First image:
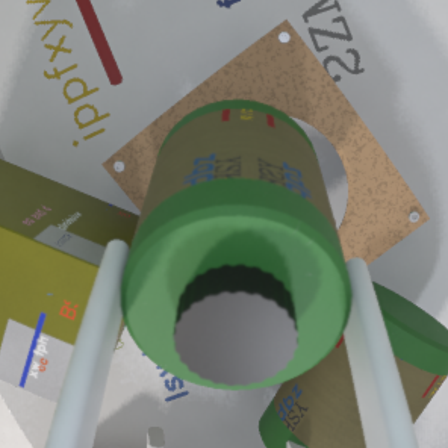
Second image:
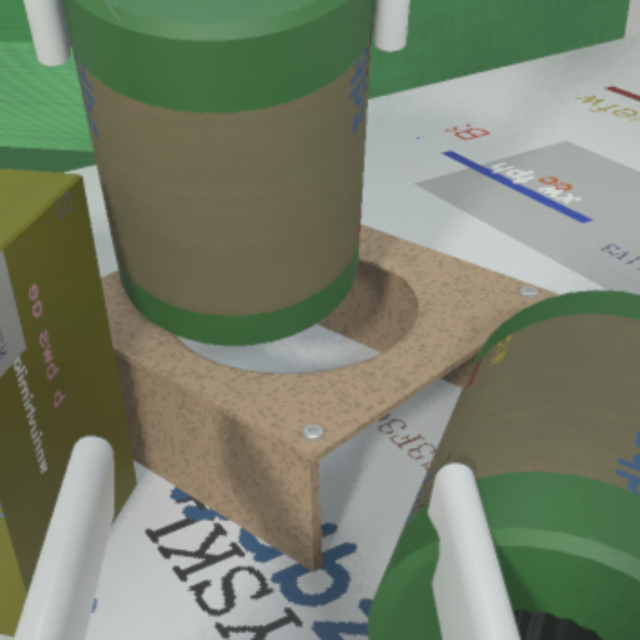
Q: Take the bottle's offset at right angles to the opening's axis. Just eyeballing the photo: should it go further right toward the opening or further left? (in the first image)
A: It should go further right.
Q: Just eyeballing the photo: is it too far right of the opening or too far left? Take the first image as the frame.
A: It's too far left.
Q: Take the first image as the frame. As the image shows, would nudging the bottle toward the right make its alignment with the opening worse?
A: No
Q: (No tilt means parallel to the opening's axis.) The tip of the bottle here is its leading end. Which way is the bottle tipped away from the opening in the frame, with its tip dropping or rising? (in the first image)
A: rising
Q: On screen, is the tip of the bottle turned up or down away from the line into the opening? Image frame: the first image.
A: up
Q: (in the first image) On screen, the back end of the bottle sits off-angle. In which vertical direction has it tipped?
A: Down
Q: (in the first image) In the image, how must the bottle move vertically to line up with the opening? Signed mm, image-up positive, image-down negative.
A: -9.6 mm
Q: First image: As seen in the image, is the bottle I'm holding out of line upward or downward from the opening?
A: upward
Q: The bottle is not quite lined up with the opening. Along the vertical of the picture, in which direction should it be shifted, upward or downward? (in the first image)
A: Downward
